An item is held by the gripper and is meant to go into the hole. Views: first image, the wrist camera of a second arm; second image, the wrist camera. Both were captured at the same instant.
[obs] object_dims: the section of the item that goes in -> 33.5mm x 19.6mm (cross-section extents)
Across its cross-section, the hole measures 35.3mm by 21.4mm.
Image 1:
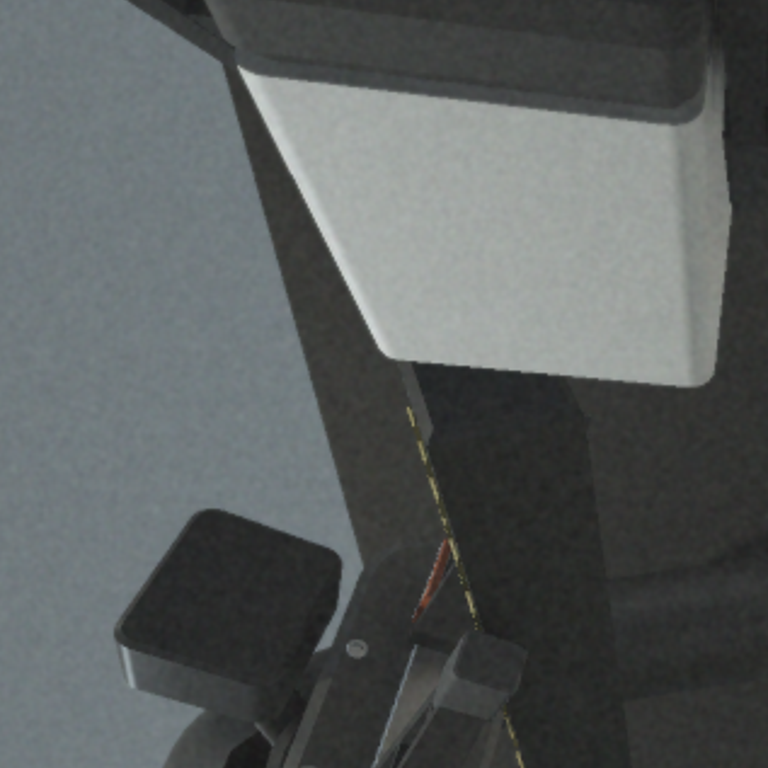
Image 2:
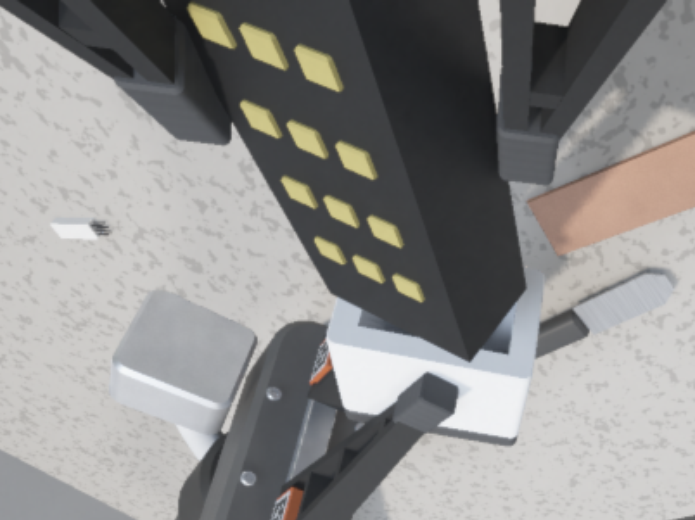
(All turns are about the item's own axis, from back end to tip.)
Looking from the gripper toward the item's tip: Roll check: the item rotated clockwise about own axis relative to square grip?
Yes
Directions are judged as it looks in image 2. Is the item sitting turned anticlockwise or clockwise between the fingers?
Clockwise
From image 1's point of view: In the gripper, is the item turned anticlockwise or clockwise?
Anticlockwise
